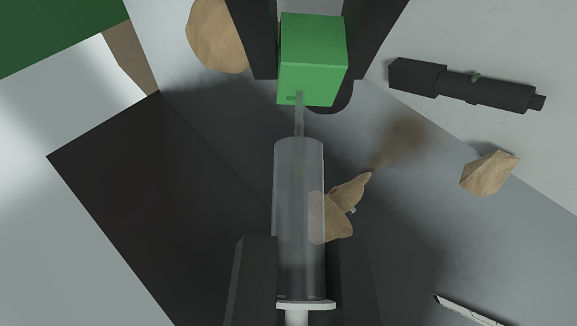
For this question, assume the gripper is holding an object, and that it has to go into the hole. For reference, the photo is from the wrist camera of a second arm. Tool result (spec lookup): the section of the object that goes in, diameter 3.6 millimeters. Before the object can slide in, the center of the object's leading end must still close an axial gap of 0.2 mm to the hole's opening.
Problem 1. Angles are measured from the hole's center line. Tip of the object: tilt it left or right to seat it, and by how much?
Left by 2°
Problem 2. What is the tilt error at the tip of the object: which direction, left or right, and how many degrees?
Right, 2°
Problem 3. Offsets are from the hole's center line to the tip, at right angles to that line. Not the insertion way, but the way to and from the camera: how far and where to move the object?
4.3 mm farther from the camera
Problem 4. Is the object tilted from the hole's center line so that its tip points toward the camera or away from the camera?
Toward
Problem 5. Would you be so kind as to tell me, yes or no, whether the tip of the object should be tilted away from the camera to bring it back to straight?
Yes
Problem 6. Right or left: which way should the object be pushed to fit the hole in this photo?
It should be pushed to the left.
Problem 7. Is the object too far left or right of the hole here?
right
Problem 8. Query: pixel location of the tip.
[299, 92]
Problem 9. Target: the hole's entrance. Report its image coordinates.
[290, 98]
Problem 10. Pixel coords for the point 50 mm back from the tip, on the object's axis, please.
[297, 216]
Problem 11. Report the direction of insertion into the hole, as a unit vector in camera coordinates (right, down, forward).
[0.00, -0.93, 0.37]
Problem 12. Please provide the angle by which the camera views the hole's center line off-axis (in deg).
56°
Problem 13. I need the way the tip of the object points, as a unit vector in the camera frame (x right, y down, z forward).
[0.02, -0.94, 0.34]
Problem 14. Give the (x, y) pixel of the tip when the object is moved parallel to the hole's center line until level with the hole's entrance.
[299, 91]
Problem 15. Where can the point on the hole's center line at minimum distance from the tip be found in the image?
[290, 98]
